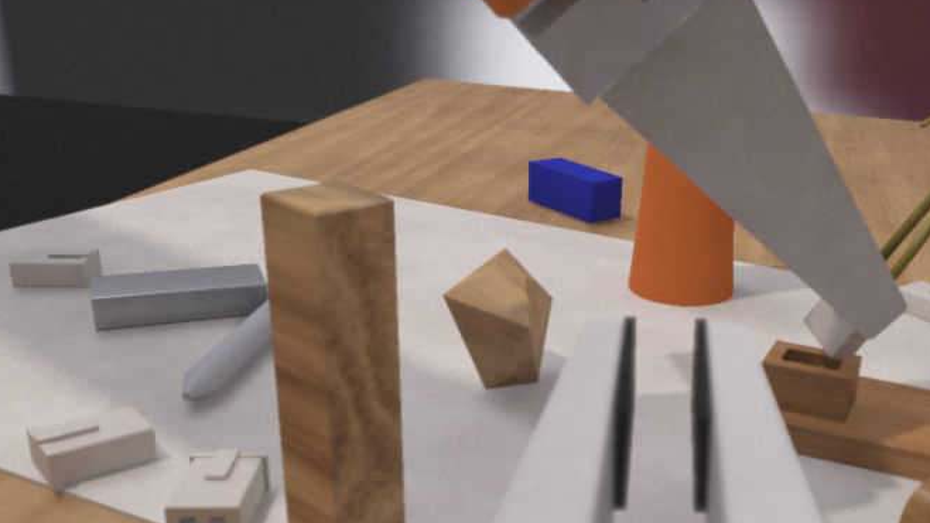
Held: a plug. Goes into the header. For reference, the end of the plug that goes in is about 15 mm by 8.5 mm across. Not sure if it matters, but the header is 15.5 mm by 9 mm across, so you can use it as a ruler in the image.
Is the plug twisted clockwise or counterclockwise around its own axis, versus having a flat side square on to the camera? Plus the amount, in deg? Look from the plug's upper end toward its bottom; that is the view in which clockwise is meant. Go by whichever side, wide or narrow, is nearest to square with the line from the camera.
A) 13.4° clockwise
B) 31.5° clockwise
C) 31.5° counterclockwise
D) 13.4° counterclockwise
B
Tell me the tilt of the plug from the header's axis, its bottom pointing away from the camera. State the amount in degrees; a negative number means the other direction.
8.3
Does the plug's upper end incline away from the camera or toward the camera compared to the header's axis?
Toward
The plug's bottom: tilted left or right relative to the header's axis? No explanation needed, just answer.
Left
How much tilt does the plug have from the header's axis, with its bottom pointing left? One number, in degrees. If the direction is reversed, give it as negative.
28.3
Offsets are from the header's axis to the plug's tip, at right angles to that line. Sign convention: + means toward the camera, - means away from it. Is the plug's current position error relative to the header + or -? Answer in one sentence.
The error is -.
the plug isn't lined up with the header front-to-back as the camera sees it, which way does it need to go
forward, toward the camera
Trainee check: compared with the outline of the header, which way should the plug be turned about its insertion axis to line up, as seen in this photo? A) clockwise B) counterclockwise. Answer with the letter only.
B
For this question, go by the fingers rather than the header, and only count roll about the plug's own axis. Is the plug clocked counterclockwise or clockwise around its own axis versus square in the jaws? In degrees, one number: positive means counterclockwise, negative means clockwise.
19.7
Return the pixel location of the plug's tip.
x=825, y=340
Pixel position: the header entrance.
x=812, y=359
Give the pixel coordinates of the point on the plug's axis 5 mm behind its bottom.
x=836, y=327
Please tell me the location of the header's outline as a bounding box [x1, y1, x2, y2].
[780, 348, 844, 370]
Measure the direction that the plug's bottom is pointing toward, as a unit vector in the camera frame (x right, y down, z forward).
[-0.50, 0.70, 0.52]
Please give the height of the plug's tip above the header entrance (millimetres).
4.1 mm
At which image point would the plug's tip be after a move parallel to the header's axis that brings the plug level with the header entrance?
x=824, y=354
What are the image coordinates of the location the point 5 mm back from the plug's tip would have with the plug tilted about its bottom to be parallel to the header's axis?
x=828, y=323
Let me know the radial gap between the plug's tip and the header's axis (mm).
5.5 mm
